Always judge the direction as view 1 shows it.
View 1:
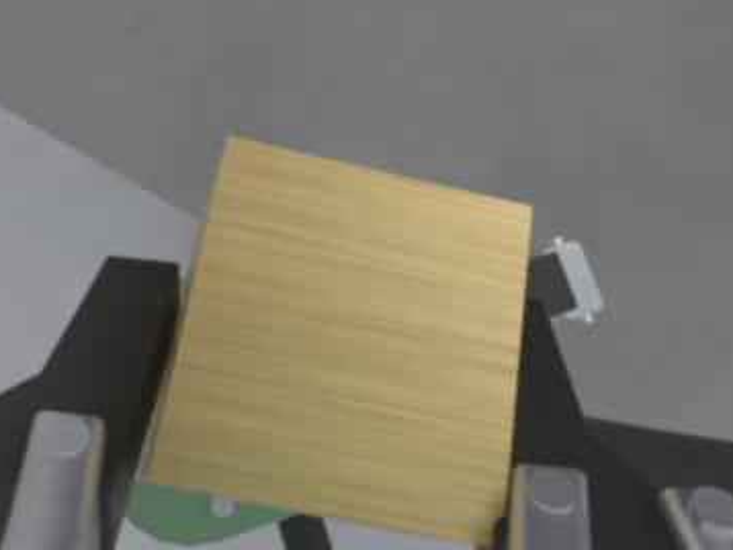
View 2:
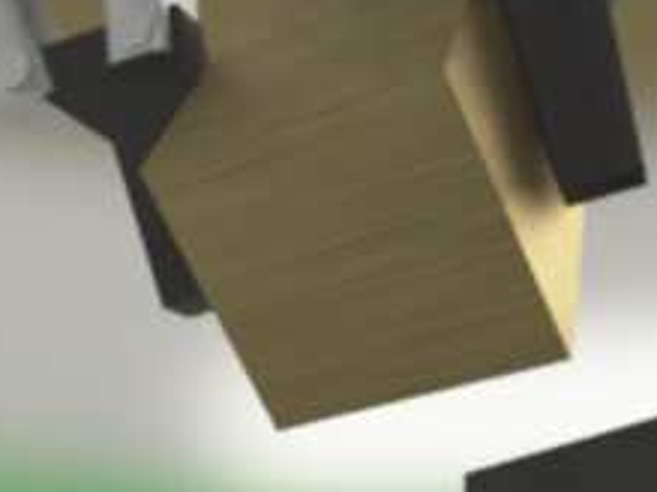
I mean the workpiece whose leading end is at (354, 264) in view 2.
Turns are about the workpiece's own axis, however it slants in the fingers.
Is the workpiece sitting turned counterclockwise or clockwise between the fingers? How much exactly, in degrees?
clockwise, 5 degrees
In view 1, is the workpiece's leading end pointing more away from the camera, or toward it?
away
